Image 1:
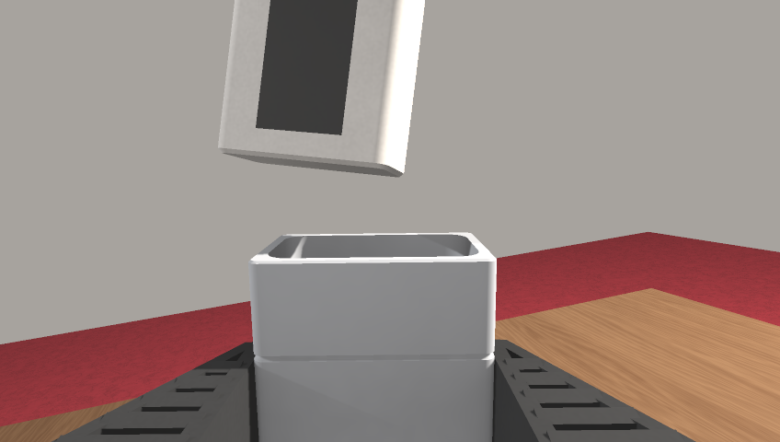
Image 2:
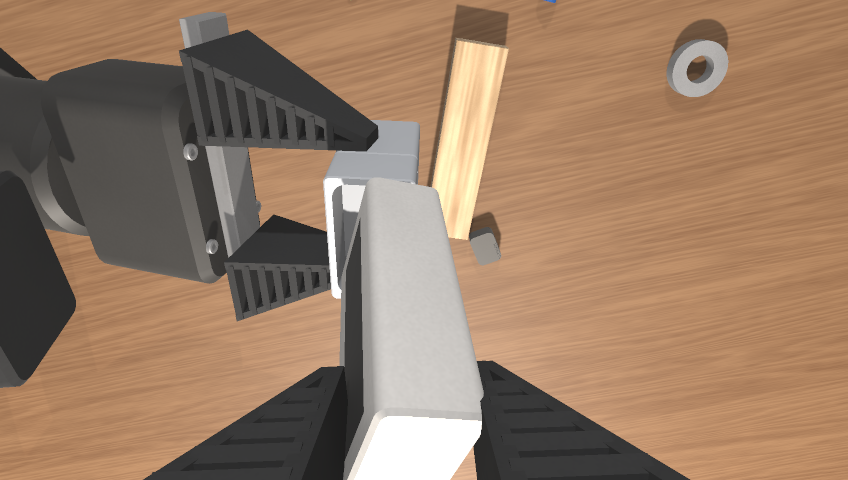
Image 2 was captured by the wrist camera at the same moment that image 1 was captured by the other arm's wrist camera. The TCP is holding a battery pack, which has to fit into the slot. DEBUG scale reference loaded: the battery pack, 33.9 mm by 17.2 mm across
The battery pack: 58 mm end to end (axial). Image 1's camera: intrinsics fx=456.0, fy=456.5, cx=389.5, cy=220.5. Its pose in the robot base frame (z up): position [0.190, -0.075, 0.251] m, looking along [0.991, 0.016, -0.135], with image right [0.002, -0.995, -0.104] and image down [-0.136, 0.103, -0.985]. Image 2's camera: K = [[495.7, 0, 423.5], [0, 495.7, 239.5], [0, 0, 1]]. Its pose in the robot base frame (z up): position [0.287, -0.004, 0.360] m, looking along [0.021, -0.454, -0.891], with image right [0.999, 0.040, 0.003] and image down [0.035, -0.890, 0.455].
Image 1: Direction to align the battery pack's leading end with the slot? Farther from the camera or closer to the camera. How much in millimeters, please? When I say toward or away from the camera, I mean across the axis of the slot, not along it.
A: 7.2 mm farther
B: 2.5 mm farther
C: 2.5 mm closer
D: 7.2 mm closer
D
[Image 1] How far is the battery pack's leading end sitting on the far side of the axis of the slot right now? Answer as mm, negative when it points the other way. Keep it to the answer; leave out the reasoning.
+7.2
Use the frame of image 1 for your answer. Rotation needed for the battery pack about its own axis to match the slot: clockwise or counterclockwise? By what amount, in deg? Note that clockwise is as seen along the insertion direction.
Counterclockwise, 14.1°
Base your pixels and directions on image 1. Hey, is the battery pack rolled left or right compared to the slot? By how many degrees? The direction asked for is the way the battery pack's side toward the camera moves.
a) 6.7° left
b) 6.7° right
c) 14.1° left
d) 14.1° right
c
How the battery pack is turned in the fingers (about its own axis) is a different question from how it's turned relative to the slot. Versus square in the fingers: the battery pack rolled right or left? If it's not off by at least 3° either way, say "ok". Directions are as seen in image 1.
Left
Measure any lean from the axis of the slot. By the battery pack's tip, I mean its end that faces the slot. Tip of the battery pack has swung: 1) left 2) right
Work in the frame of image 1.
1
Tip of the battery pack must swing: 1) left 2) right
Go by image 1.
2
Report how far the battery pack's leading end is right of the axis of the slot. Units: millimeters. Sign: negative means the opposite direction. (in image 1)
-11.4
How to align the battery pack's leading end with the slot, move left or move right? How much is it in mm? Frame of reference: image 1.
Right, 11.4 mm
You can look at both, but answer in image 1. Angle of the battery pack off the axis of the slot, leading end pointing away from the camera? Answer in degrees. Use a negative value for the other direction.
-6.8
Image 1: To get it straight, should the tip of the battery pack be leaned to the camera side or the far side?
Lean it 6.8° to the far side.
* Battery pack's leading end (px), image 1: x=313, y=165
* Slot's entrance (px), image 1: x=374, y=244
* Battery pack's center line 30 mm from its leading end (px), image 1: x=331, y=13
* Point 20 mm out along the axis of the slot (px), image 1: x=372, y=137
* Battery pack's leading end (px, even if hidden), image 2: x=387, y=237
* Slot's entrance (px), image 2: x=370, y=244
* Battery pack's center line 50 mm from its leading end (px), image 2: x=402, y=424
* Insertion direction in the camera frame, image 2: [0.02, -0.53, 0.84]
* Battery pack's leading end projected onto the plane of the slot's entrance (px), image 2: x=391, y=208
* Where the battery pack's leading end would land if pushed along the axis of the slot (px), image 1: x=316, y=239
